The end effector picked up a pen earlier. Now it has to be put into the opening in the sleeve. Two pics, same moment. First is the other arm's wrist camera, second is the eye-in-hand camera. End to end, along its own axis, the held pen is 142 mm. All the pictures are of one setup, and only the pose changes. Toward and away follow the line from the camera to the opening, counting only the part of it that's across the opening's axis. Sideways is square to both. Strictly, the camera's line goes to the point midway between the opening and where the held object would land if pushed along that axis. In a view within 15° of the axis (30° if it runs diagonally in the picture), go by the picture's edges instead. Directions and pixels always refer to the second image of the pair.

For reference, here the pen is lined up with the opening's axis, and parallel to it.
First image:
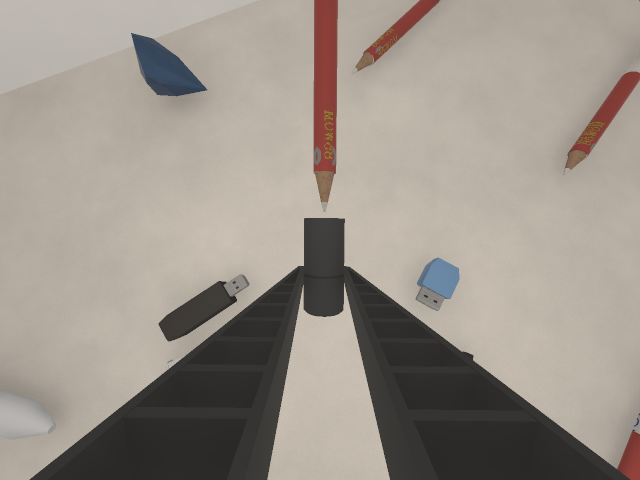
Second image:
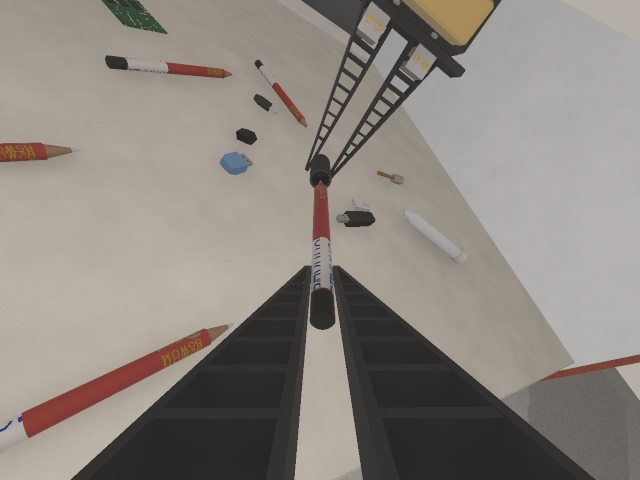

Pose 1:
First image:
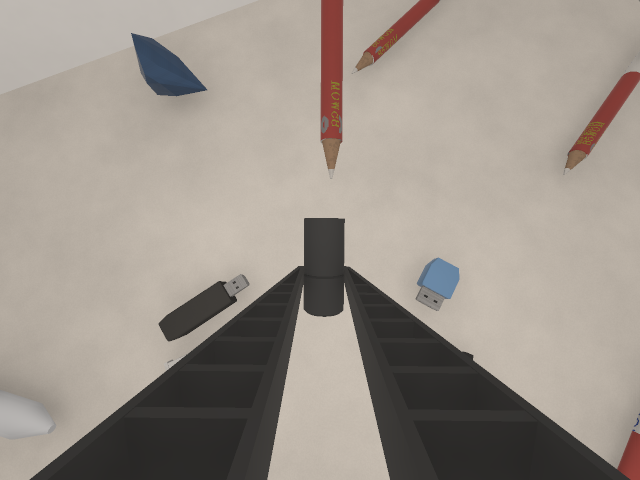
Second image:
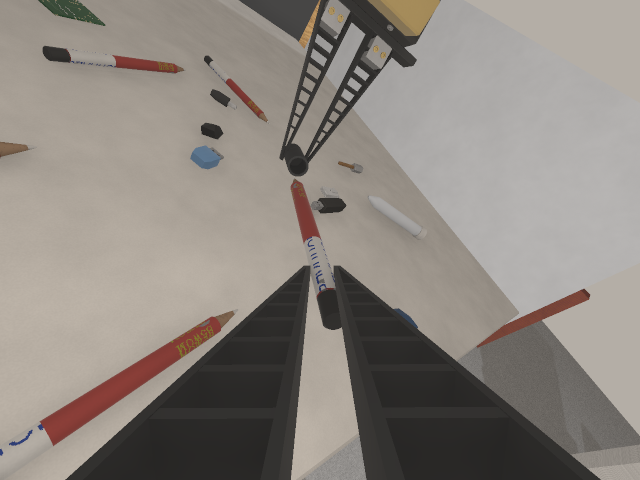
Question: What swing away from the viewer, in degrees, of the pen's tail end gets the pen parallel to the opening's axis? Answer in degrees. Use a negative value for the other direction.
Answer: -1

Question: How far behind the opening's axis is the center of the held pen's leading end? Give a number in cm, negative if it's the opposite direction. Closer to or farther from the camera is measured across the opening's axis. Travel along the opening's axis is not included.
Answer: +0.16

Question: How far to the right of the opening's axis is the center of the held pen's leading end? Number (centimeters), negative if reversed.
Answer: -0.65

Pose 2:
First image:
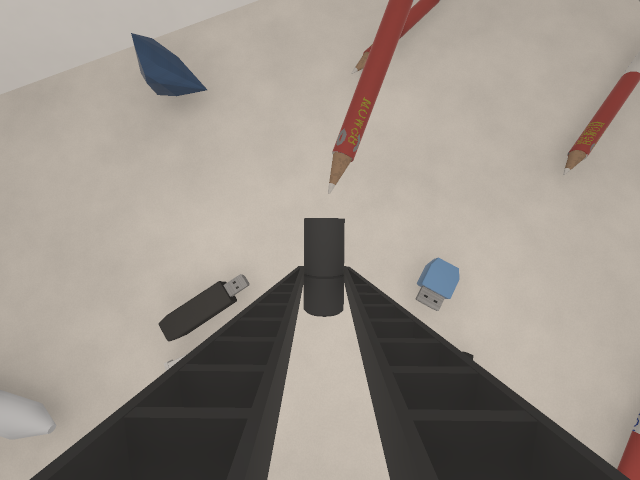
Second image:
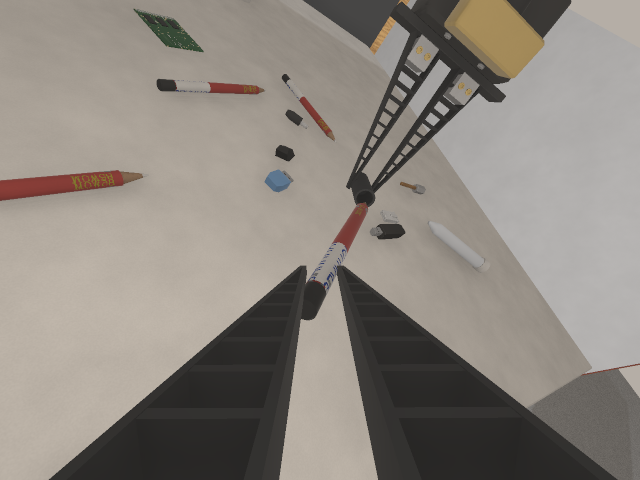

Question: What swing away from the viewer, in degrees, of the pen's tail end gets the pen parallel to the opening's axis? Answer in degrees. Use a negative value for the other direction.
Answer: +15

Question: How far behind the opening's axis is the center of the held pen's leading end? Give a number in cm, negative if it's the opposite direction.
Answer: -0.20

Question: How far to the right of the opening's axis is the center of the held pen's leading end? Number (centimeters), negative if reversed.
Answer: -0.06
